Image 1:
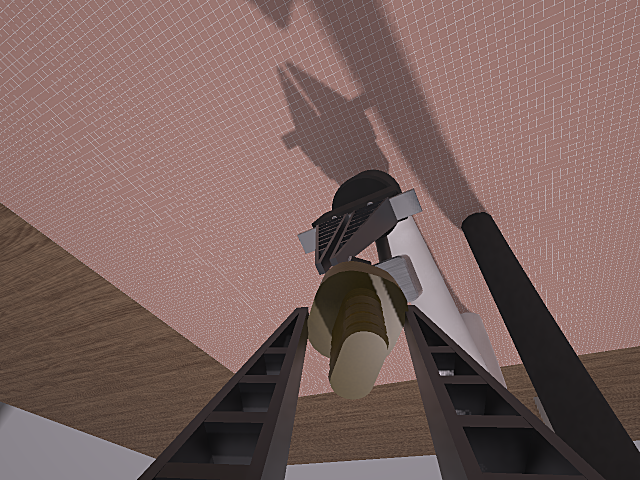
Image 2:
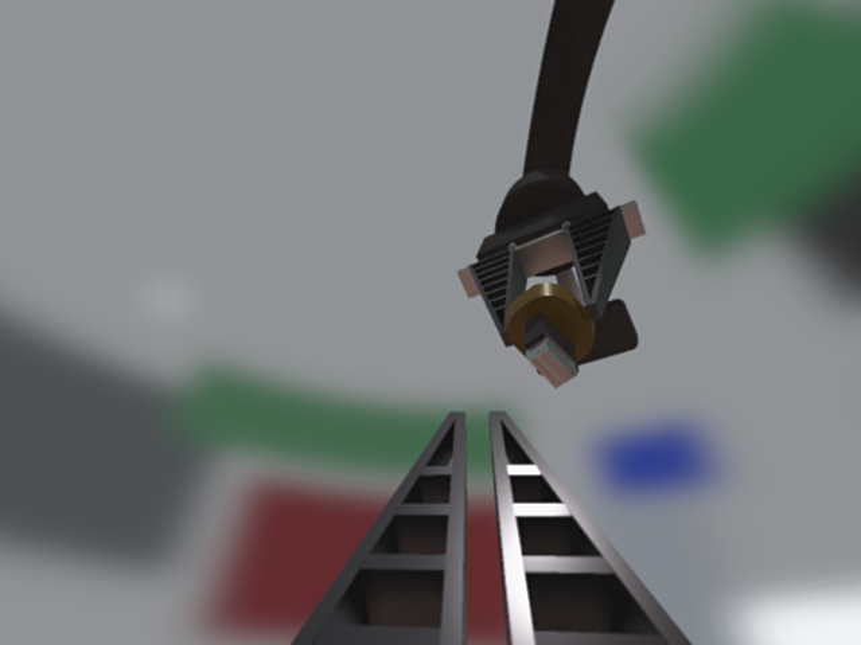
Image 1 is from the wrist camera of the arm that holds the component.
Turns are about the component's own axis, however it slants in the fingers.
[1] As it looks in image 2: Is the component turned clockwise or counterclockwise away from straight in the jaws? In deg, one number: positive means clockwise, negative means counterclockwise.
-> -20
